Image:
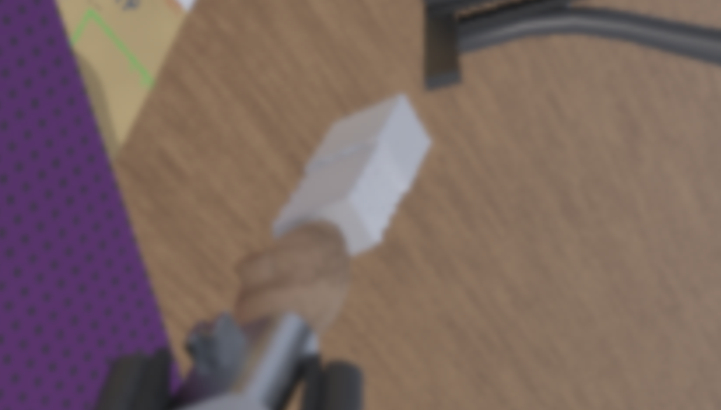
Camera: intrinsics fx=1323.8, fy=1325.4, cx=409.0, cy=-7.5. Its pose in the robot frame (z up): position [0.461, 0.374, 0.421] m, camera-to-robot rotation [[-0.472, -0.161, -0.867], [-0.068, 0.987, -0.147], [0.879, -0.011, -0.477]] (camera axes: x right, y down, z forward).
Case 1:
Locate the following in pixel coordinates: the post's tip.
[442, 81]
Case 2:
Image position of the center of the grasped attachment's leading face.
[381, 133]
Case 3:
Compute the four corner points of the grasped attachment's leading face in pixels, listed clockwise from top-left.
[332, 123], [403, 92], [431, 142], [360, 172]
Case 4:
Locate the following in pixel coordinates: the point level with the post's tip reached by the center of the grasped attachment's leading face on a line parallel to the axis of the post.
[384, 103]
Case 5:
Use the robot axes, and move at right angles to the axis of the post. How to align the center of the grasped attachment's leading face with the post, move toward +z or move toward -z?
+z
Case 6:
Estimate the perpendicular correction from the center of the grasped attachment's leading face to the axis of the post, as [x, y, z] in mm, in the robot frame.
[-3.0, -4.3, 9.3]
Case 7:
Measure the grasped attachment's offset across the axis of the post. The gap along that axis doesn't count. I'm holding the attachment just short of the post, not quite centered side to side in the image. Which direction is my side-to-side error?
Leftward.
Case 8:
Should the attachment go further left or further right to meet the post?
right
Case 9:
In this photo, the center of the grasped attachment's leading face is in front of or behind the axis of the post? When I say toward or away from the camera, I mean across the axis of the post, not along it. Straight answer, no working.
behind
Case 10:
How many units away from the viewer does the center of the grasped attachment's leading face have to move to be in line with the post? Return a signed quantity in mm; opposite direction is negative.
-4.3
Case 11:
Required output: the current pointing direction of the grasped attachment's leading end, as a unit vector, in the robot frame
[-0.85, -0.47, -0.24]
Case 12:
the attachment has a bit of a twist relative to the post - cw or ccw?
ccw
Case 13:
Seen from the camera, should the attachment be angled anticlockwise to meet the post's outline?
No
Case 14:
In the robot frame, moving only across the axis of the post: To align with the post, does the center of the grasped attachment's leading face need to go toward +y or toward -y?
-y
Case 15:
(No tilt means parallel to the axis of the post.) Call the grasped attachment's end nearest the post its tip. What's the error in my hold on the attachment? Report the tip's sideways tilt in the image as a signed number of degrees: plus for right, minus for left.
12.0°
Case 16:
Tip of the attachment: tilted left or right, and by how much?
Right by 12.0°
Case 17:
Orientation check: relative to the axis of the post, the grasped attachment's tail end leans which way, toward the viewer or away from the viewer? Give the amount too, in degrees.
away, 3.7 degrees
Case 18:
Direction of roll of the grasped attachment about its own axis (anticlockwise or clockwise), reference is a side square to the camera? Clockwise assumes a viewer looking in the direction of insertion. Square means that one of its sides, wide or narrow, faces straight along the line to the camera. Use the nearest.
clockwise
